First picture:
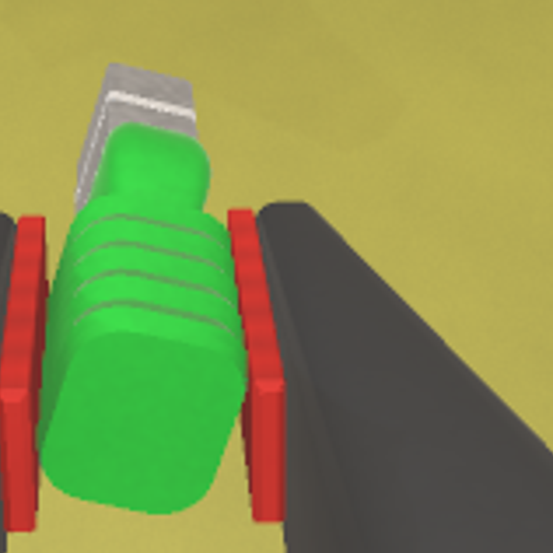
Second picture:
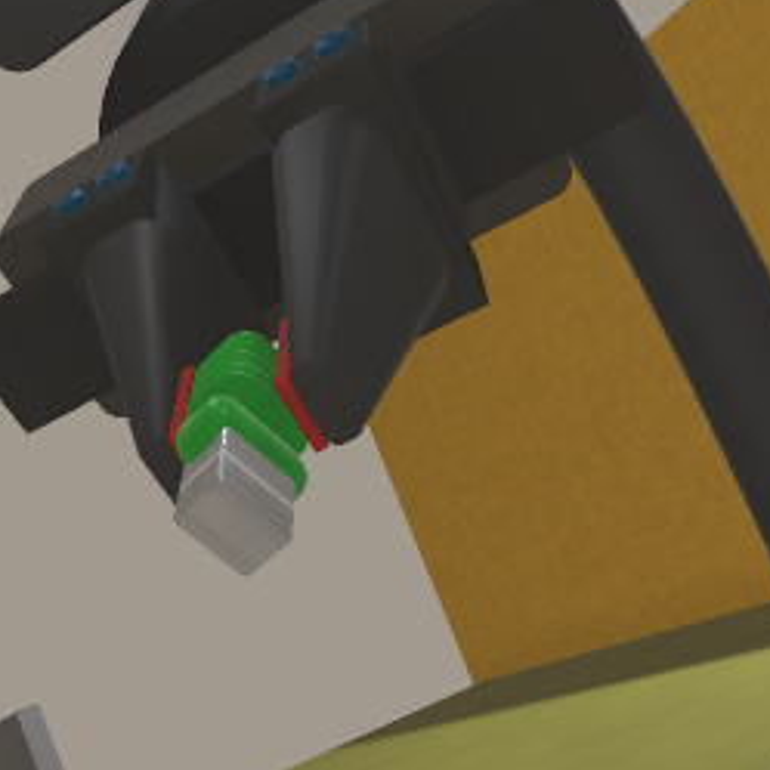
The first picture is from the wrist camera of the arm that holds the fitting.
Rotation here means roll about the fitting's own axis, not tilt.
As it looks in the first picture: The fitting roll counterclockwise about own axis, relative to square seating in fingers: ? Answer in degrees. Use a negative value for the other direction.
-17

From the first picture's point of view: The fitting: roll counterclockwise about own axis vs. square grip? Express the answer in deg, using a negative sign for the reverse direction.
-17

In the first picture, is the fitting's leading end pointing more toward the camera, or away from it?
away

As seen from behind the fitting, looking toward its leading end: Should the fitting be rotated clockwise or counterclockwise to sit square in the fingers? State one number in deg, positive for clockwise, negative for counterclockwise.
-17
